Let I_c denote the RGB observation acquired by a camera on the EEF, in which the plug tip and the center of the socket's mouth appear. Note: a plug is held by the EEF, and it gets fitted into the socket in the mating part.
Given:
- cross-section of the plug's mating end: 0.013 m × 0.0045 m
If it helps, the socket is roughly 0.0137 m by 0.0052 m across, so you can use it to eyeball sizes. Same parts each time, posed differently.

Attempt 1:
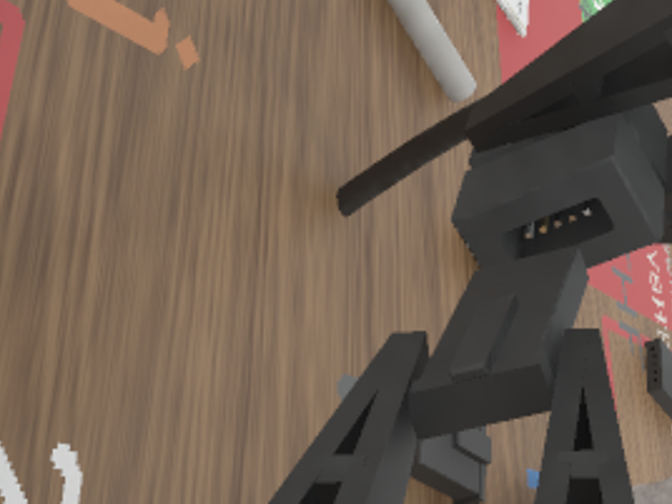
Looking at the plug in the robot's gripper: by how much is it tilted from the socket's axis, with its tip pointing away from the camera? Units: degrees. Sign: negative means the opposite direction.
8

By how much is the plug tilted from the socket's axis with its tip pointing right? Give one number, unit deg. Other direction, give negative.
7

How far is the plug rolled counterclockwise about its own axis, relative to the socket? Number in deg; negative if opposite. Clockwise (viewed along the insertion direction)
-7

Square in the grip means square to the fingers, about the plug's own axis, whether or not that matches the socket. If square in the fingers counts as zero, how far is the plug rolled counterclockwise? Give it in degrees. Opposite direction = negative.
16

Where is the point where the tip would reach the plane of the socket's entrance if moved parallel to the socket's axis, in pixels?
[539, 236]

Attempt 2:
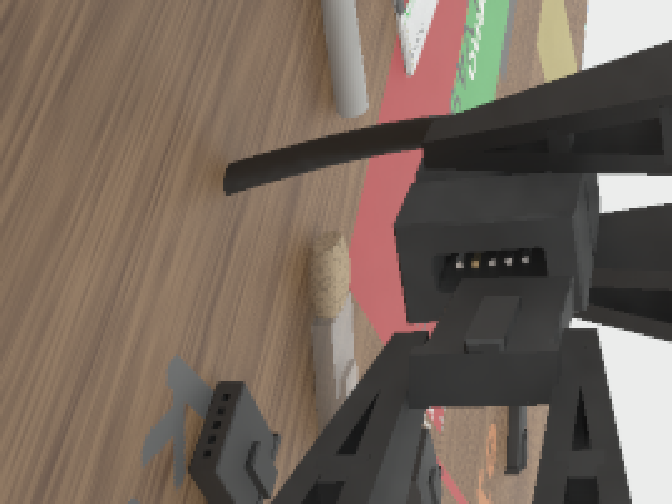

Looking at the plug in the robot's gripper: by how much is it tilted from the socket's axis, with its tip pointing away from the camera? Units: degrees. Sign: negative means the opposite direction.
16

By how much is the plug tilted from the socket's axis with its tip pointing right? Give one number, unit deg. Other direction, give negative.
4

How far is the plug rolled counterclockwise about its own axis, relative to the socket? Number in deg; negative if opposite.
-4

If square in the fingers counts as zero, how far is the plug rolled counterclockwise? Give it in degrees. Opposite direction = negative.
0

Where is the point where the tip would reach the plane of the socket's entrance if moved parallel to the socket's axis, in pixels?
[523, 269]

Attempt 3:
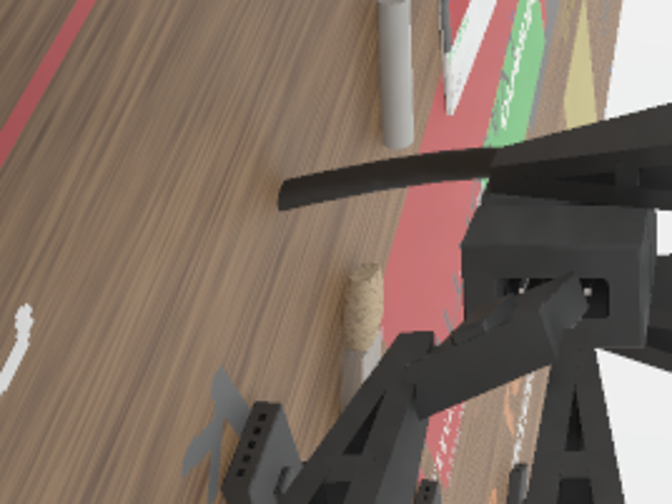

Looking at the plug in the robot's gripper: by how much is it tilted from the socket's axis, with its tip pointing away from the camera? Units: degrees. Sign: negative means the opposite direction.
18

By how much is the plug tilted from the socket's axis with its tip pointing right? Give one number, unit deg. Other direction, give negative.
9

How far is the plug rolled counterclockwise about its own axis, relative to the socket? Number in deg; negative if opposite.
23

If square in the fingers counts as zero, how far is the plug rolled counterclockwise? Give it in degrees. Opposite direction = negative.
22

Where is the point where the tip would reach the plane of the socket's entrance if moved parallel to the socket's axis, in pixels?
[539, 284]

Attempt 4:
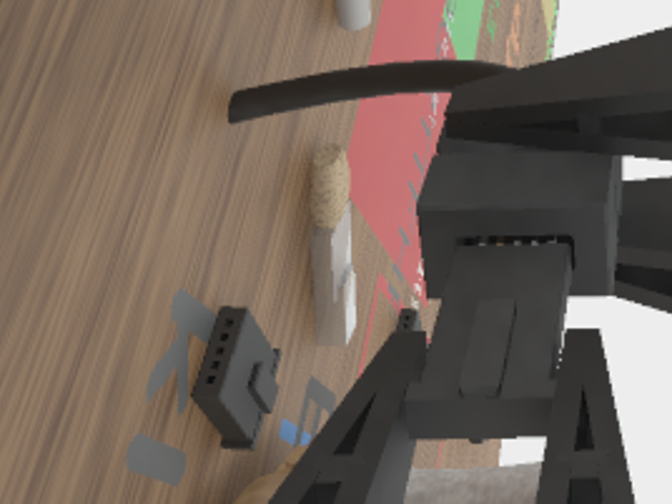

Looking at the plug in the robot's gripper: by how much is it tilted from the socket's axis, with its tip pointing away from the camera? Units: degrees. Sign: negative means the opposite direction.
0

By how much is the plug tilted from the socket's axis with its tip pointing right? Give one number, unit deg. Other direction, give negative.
0

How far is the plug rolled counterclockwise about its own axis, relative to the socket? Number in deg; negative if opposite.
0

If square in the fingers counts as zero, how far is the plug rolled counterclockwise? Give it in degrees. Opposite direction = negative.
0

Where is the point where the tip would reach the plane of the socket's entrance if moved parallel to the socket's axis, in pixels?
[515, 254]

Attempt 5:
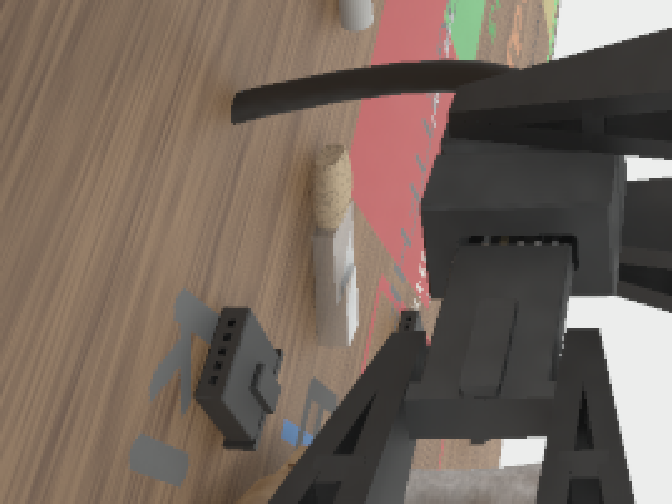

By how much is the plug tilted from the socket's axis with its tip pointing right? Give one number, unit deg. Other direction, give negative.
0

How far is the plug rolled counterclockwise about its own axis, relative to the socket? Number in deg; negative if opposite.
0

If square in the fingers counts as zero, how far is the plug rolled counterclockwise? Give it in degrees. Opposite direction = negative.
0

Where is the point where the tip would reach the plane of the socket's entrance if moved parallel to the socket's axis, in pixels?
[516, 254]

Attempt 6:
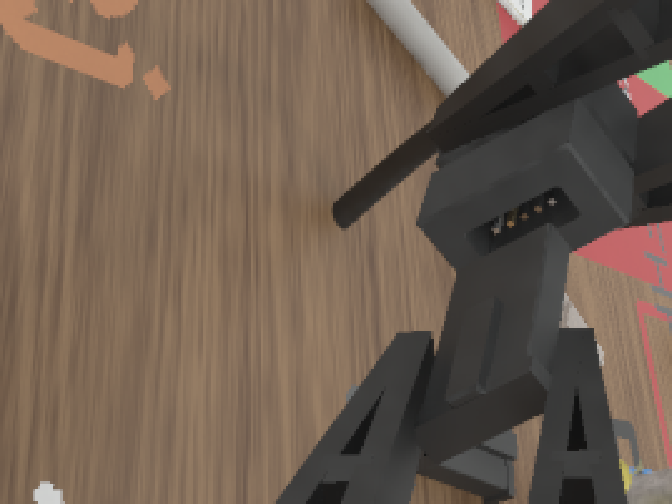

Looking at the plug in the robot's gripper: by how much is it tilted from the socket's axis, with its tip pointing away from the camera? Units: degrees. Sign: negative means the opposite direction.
0

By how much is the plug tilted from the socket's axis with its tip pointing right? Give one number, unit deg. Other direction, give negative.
0

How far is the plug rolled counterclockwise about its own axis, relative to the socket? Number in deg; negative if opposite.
0

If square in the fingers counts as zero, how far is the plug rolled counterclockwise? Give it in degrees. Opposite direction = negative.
30

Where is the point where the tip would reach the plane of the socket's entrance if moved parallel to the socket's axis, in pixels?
[520, 226]

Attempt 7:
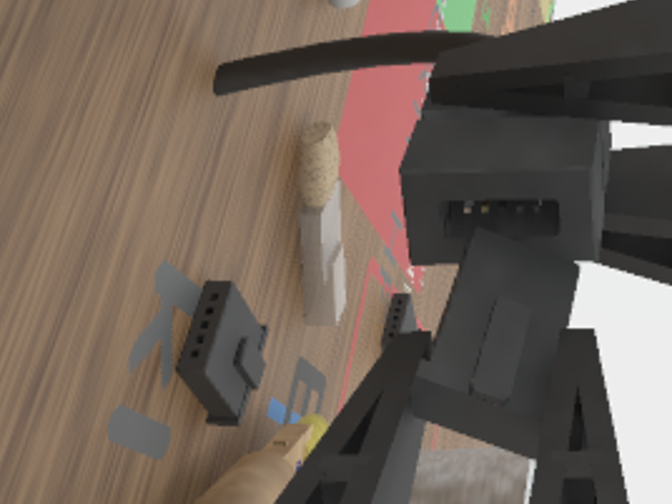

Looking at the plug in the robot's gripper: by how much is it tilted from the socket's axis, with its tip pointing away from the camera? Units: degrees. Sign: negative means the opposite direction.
-1

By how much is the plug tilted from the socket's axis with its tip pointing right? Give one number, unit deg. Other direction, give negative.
3

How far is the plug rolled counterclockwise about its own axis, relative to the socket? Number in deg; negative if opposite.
-24

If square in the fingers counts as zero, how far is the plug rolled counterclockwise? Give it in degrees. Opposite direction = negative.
-24

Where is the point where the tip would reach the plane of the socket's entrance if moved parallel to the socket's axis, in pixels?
[523, 254]

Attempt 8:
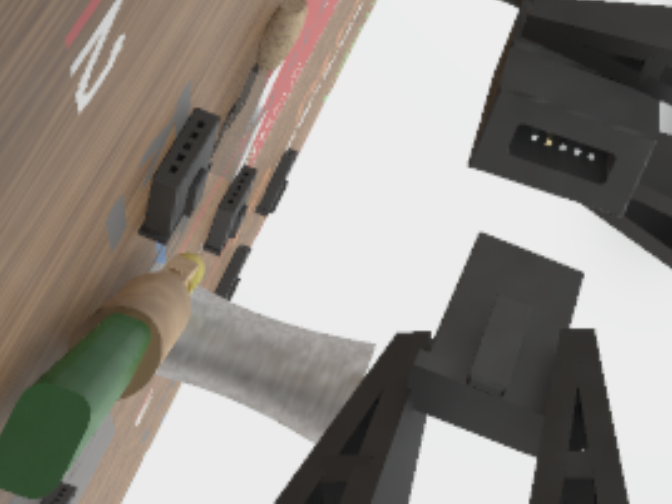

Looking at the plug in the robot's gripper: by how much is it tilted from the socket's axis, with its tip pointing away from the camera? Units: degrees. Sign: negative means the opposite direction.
3

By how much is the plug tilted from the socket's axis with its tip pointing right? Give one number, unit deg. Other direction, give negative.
6

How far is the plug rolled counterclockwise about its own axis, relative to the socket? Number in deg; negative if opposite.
1

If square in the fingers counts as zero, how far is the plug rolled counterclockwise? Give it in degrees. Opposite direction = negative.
-22

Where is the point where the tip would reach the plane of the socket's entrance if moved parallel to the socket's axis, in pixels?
[546, 158]
